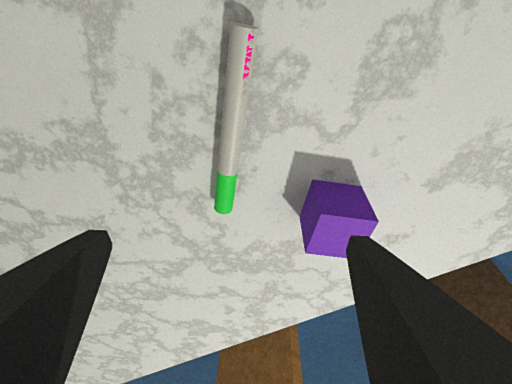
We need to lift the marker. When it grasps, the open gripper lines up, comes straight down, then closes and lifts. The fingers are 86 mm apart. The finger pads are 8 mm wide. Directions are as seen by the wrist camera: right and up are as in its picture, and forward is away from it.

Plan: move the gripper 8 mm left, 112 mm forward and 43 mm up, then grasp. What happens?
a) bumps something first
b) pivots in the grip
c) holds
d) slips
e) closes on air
c

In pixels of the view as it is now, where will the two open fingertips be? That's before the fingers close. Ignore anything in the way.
[177, 158] and [288, 160]
